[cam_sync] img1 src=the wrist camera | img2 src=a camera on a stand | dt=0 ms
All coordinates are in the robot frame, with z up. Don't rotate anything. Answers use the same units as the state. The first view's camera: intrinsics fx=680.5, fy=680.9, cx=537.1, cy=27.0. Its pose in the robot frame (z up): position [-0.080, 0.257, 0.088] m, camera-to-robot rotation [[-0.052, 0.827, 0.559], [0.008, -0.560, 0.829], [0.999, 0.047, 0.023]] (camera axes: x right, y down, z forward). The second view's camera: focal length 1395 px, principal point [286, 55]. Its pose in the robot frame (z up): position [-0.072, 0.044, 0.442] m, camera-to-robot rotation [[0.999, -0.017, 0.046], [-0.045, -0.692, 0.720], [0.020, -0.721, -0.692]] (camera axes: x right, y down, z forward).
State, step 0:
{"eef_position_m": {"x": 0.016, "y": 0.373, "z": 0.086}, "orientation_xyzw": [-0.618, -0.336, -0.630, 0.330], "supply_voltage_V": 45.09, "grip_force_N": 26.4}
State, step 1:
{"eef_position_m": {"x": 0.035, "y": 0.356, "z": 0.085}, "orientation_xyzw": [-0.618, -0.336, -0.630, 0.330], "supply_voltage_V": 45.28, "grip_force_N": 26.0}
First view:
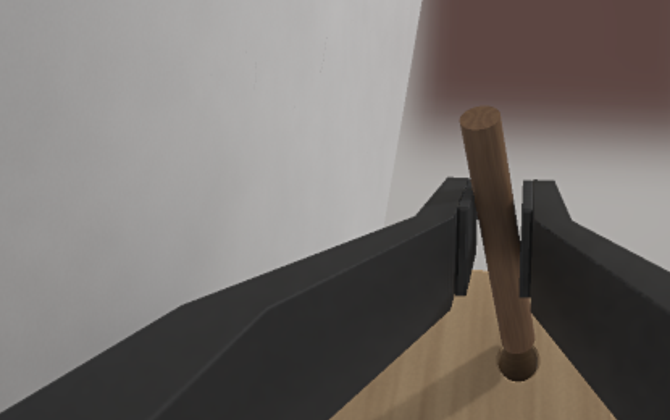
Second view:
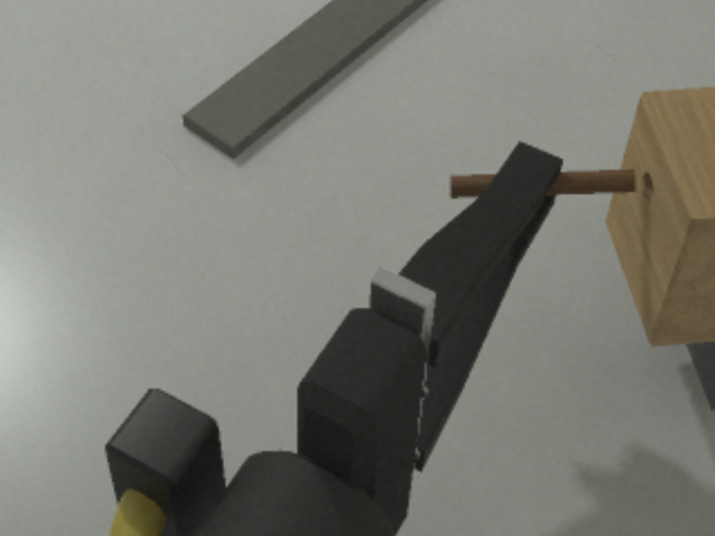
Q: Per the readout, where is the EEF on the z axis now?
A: 0.085
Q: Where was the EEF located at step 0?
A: {"x": 0.016, "y": 0.373, "z": 0.086}
